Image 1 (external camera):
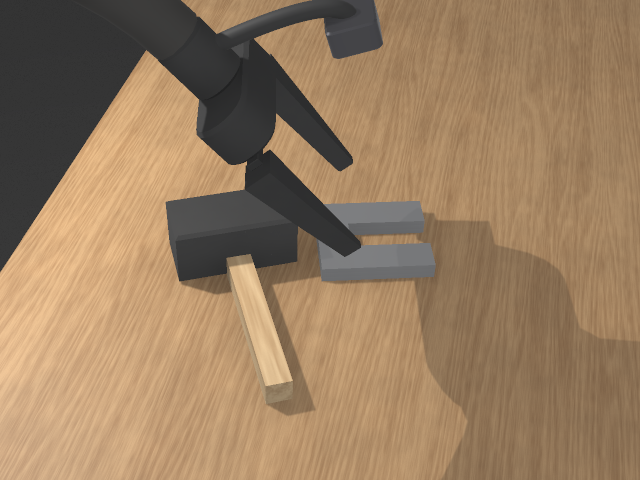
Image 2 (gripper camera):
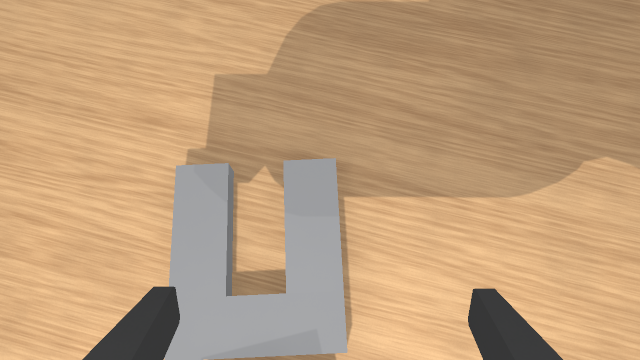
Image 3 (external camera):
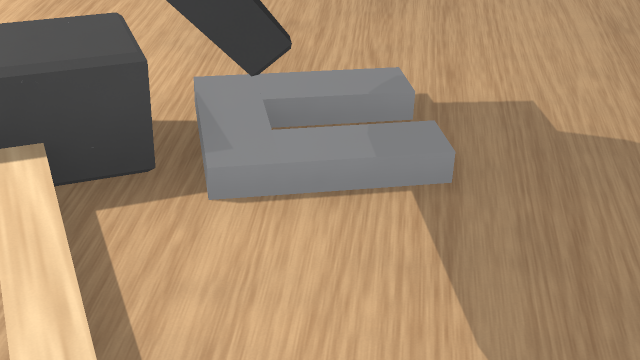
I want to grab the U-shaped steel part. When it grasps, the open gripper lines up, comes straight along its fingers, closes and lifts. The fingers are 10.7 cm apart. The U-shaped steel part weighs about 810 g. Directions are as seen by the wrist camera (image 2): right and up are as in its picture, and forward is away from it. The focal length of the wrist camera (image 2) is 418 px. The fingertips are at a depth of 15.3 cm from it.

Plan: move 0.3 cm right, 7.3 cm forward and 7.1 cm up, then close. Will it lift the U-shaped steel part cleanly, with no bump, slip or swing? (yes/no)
no
